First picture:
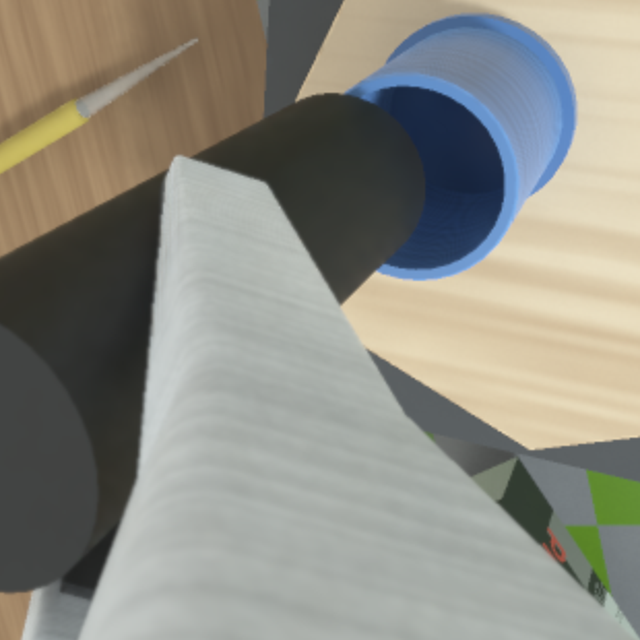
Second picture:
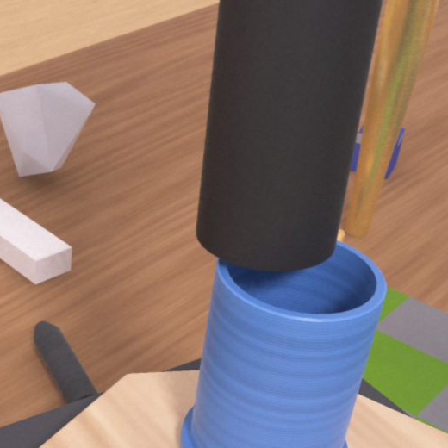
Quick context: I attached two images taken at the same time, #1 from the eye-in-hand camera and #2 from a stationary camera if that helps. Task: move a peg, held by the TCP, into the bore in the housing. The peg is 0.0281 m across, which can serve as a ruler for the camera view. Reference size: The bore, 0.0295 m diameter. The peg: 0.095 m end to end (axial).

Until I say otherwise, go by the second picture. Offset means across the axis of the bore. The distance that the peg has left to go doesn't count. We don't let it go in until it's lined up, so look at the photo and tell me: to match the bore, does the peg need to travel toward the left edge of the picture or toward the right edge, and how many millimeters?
Toward the right edge, 8.3 mm

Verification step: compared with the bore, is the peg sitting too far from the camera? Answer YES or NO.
YES

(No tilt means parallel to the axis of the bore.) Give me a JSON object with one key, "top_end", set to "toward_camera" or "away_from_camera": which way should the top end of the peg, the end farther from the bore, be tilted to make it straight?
{"top_end": "toward_camera"}

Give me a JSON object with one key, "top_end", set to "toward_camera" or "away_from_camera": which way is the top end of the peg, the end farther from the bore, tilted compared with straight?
{"top_end": "away_from_camera"}

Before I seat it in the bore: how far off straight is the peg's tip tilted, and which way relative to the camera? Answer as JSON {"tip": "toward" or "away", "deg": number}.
{"tip": "toward", "deg": 2}

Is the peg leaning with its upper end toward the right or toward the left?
Its upper end is leaning toward the left.

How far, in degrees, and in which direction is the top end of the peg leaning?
2° to the left

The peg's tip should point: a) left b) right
a
